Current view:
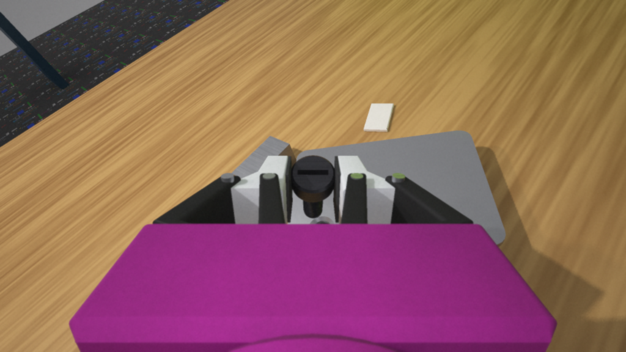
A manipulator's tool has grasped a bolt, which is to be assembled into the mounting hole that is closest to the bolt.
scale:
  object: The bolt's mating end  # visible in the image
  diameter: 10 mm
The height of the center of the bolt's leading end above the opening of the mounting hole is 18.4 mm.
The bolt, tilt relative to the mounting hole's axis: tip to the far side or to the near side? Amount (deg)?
Far side, 14°
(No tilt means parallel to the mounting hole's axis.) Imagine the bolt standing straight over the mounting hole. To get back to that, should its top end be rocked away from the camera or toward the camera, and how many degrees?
Away from the camera, 14 degrees.
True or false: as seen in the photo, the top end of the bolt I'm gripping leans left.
False
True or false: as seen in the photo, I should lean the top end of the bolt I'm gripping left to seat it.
True
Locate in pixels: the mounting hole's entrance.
(321, 227)
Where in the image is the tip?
(312, 210)
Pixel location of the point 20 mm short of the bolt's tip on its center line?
(312, 191)
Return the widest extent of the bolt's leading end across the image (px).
19 px
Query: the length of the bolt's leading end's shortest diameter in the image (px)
17 px
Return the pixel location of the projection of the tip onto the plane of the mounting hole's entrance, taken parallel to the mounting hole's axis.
(321, 228)
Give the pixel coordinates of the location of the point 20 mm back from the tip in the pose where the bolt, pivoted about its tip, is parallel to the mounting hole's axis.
(302, 186)
